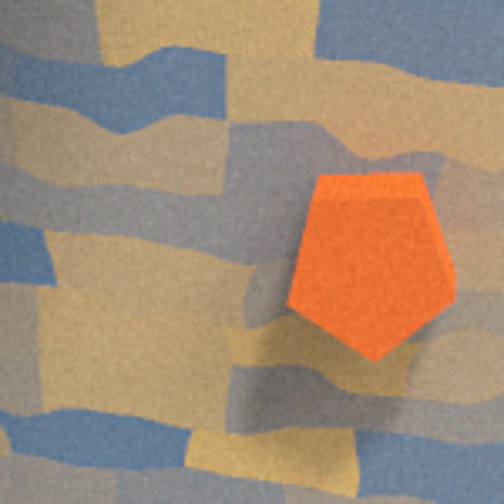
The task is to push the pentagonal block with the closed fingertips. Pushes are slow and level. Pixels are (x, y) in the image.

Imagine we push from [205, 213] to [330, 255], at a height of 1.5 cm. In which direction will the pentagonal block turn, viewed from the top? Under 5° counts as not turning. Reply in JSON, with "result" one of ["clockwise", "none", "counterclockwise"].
{"result": "none"}
